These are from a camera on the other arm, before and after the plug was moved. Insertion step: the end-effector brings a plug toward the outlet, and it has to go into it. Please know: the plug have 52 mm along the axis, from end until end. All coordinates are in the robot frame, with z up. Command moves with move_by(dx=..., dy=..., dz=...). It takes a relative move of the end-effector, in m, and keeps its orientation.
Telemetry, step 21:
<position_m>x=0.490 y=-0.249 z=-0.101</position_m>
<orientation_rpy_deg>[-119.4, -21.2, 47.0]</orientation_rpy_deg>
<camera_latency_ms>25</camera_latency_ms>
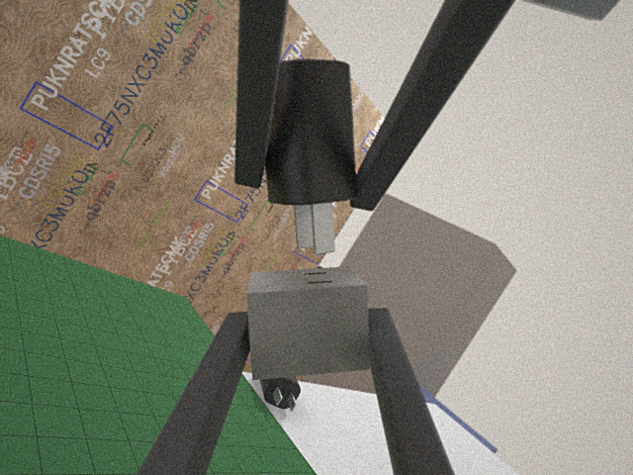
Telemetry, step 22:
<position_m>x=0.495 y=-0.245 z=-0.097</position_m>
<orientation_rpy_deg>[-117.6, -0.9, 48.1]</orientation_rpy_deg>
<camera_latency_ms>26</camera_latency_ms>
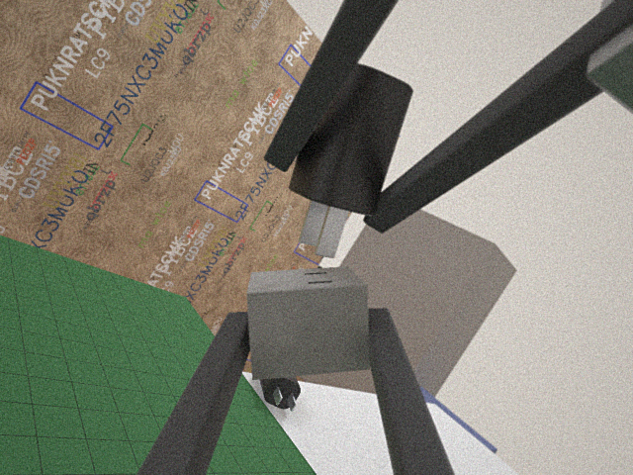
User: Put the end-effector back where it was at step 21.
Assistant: move_by(dx=-0.005, dy=-0.004, dz=-0.004)
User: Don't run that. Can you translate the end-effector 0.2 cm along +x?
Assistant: move_by(dx=0.002, dy=0.000, dz=0.000)
